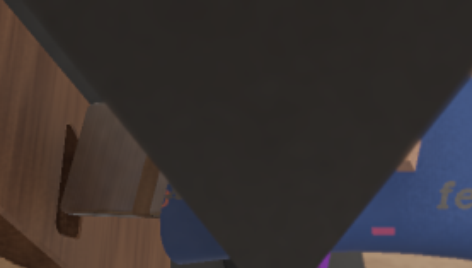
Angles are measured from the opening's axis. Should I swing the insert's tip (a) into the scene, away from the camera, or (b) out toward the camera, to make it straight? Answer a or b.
b
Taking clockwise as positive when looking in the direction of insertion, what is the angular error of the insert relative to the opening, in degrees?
-3.6°
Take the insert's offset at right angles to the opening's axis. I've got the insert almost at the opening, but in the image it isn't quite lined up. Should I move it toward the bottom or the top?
bottom
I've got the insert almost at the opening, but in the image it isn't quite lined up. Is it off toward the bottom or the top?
top
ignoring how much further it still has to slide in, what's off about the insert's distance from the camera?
it's too close
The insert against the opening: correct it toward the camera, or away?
away
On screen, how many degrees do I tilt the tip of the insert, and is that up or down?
9.7°, down
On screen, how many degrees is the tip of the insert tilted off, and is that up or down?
9.7°, up
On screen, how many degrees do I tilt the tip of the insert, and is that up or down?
9.7°, down
